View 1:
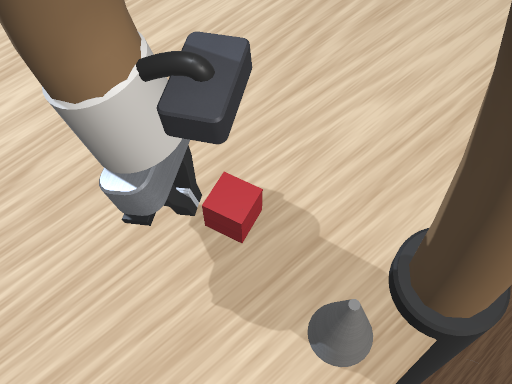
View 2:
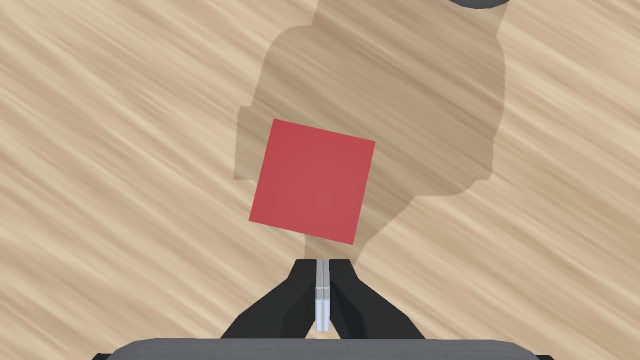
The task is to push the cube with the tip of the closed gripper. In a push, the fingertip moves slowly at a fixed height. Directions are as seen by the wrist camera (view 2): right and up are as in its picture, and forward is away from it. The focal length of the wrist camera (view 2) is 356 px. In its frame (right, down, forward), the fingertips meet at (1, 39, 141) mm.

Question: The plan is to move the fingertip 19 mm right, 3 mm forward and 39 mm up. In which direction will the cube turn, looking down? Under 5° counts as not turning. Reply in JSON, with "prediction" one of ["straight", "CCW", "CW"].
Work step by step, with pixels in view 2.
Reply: The push goes from (322, 278) to (368, 180).
In view 2, it goes mostly up.
The center of mass is at (313, 184).
The push's line passes right of the center of mass.
Pushing up, right of the center of mass, turns it counterclockwise.
Answer: {"prediction": "CCW"}

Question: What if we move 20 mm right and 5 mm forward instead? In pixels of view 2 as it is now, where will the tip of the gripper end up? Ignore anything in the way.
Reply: (370, 275)

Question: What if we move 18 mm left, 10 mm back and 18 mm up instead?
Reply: (275, 237)
